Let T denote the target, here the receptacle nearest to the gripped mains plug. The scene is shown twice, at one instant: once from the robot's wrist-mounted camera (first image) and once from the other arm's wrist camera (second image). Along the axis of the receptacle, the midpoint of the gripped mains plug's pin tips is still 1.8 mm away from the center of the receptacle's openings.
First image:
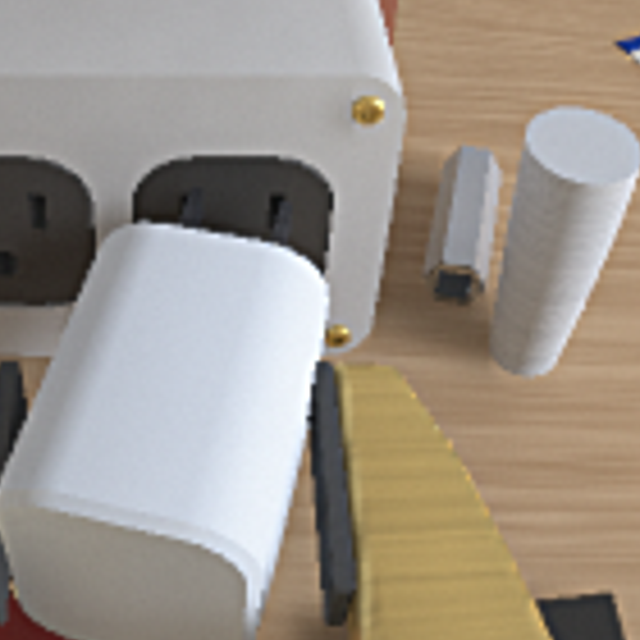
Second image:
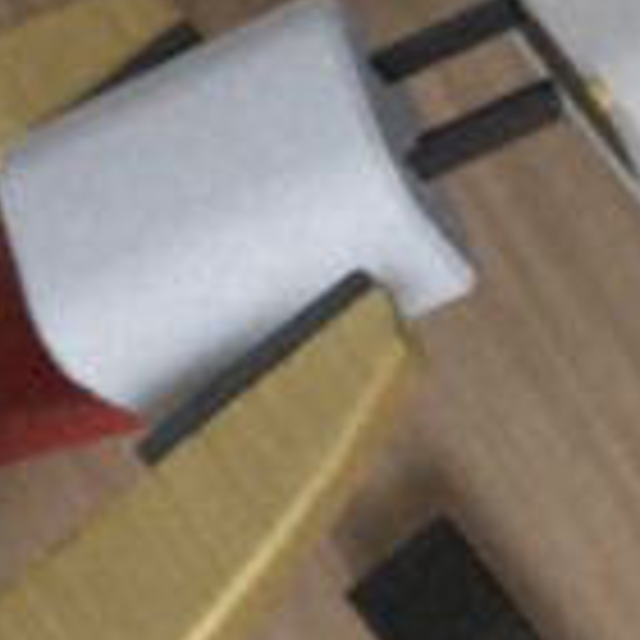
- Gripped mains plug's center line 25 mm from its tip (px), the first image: (198, 368)
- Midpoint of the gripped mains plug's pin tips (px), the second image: (545, 73)
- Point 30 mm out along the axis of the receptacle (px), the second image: (341, 228)
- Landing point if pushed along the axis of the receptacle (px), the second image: (558, 63)

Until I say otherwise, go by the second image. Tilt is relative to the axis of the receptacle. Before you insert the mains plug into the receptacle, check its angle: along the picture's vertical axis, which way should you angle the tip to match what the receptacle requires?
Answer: Up

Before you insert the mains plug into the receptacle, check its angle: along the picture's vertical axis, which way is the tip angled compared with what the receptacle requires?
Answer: Down
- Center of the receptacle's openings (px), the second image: (557, 65)
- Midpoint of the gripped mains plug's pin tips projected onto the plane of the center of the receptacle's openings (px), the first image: (240, 225)
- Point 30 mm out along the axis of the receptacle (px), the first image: (238, 400)
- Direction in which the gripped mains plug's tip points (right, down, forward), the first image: [0.25, -0.61, 0.75]
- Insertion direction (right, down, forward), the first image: [0.00, -0.60, 0.80]
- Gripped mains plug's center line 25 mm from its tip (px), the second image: (342, 168)

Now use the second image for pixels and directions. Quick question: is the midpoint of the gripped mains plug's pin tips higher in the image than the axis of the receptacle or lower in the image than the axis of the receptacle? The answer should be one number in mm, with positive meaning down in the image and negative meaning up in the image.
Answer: 0
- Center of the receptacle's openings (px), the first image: (231, 237)
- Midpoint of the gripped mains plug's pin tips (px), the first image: (240, 233)

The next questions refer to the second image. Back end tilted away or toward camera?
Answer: away

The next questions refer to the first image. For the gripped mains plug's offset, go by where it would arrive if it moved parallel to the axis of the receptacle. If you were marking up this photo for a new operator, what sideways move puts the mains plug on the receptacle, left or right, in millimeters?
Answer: Left, 1 mm

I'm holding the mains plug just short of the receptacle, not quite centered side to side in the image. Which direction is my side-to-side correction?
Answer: Leftward.

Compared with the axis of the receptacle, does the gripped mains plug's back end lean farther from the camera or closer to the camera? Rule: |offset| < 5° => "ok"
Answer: ok
